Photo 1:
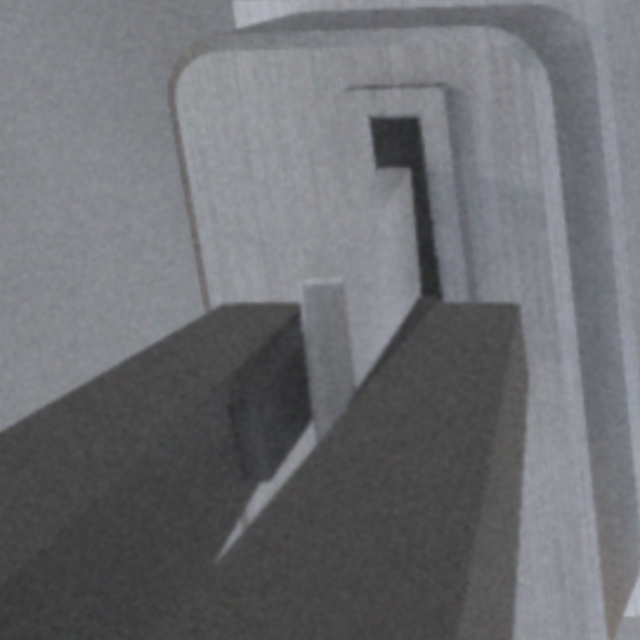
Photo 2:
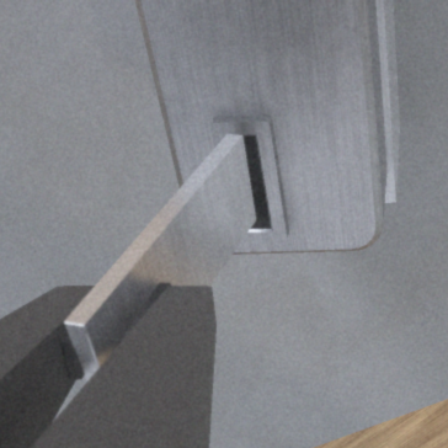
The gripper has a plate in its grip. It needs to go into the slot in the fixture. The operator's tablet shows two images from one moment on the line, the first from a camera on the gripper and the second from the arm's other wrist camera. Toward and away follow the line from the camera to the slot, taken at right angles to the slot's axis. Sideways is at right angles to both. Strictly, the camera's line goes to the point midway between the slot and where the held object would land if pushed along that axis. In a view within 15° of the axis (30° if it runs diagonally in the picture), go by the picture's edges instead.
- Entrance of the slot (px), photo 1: (405,215)
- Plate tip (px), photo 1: (402,255)
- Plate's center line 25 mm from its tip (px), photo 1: (378,309)
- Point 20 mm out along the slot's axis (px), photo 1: (340,262)
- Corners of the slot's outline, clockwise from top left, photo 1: (367,119), (417,117), (441,308), (393,309)
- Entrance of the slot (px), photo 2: (250,185)
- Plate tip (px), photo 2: (242,177)
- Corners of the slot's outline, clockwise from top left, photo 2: (228,137), (255,136), (271,229), (245,230)
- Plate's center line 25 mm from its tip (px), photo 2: (186,250)
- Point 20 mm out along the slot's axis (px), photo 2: (232,238)
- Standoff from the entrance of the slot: 3.6 mm
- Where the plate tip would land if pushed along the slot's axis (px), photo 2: (245,169)
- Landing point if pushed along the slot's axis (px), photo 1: (412,247)
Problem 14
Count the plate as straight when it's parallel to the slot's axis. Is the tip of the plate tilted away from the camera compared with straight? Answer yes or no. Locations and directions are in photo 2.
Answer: no
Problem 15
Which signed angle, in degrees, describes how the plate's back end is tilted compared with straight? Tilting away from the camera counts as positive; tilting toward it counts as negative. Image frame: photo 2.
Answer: +8°
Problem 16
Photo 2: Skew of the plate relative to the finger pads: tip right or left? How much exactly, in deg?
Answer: Right, 13°
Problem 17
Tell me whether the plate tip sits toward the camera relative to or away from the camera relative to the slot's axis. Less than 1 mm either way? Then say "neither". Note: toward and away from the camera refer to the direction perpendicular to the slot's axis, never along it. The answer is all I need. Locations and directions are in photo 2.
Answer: Toward
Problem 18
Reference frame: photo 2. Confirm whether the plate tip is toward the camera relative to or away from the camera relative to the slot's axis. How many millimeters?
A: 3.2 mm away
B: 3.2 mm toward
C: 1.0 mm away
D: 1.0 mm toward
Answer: B
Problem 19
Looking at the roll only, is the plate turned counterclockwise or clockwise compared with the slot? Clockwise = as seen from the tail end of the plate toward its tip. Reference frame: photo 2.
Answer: Clockwise
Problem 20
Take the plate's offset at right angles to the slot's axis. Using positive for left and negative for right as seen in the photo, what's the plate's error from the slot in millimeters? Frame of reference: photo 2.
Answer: +1.9 mm
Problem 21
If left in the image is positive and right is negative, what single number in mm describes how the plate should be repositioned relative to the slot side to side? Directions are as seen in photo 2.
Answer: -1.9 mm
